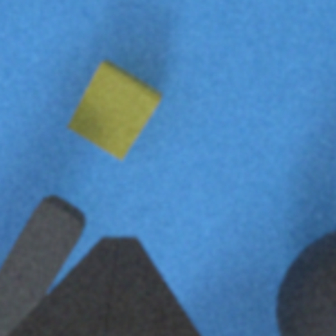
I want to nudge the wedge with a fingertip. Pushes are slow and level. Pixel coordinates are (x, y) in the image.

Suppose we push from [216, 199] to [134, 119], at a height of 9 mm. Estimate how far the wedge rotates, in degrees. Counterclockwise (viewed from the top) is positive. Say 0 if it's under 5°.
0
